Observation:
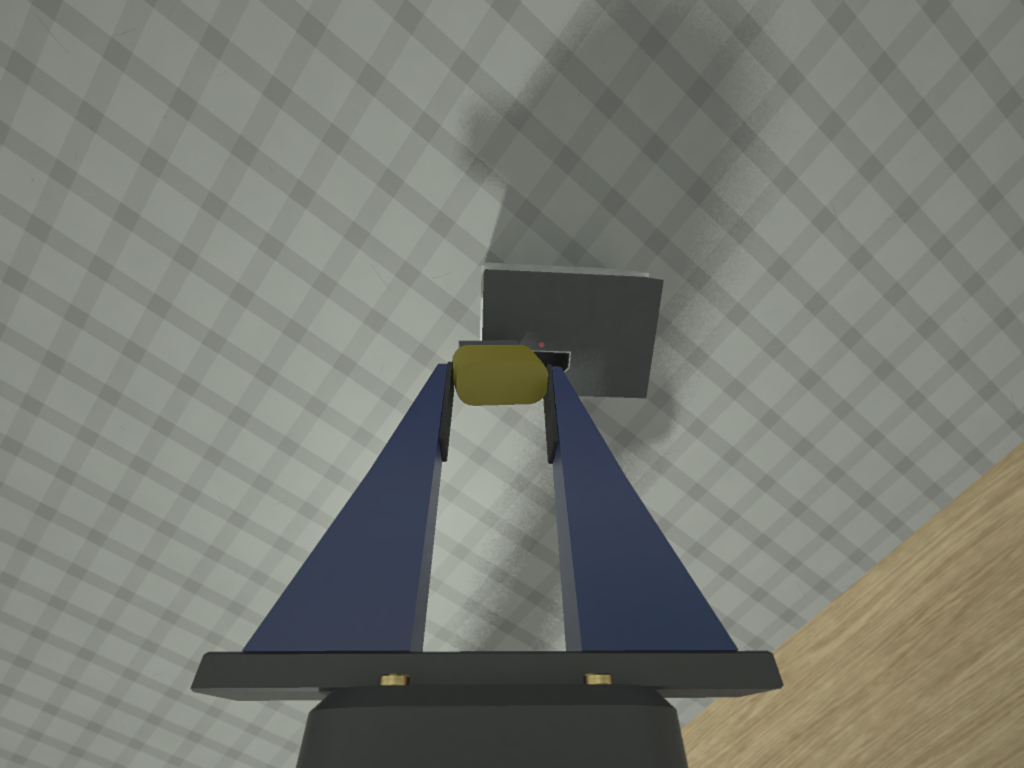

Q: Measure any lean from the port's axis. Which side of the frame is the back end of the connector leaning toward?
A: Right
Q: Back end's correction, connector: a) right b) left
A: b
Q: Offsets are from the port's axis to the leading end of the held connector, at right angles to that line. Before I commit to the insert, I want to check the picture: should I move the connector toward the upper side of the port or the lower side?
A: Move it toward the lower side in the picture.
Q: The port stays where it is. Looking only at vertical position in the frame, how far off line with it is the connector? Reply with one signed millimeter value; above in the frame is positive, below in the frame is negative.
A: +5.6 mm
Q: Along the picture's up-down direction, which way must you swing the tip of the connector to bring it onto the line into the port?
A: Downward
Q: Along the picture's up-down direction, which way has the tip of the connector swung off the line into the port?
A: Upward
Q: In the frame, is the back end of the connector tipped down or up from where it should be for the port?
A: down
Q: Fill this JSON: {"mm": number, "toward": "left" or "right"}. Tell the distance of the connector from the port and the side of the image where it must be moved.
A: {"mm": 20.4, "toward": "right"}
